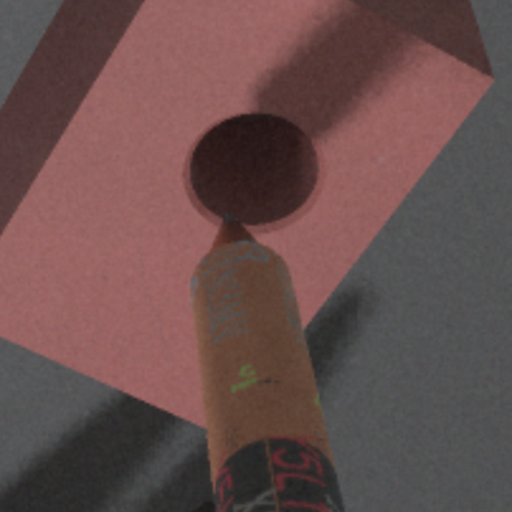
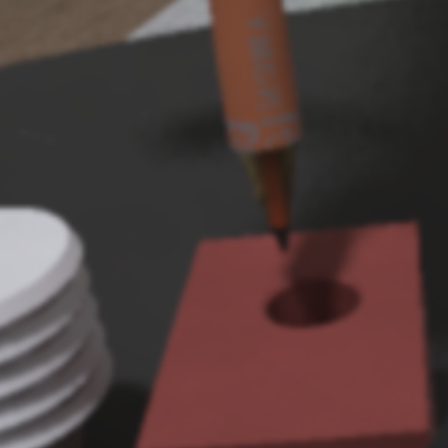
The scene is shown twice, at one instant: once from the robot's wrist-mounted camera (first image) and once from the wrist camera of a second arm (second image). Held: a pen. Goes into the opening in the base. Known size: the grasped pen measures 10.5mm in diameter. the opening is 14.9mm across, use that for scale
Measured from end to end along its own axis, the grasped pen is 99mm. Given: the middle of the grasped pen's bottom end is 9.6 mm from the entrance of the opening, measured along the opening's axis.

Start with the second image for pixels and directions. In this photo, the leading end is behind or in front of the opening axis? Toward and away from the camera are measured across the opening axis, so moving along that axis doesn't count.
In front
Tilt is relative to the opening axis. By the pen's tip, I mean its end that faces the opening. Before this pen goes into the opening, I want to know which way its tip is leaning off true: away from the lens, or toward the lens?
Toward the lens
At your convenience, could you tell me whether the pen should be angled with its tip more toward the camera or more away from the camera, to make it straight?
Away
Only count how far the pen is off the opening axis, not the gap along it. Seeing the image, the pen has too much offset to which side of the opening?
The left
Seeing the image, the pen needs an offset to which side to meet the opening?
The right
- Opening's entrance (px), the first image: [254, 173]
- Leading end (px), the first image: [229, 217]
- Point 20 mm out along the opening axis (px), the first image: [262, 271]
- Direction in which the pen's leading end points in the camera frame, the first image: [-0.04, -0.51, 0.86]
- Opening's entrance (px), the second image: [312, 299]
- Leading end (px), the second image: [284, 251]
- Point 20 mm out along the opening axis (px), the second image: [294, 181]
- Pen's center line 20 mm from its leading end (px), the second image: [263, 121]
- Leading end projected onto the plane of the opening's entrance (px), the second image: [293, 306]
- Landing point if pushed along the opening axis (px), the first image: [226, 172]
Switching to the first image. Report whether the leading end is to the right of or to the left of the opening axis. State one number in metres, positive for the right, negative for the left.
-0.0032
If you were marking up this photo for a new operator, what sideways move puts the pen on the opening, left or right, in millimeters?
Right, 3.2 mm
